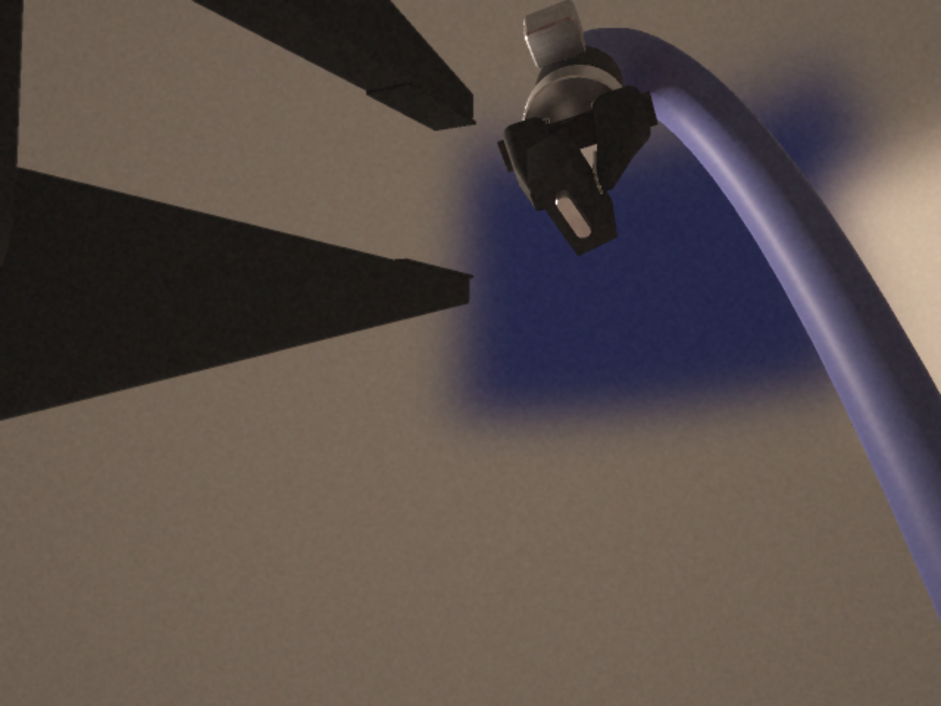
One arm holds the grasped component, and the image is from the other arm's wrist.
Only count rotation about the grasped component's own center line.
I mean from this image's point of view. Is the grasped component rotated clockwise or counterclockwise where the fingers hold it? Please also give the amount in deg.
12 degrees counterclockwise

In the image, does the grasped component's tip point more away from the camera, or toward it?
toward
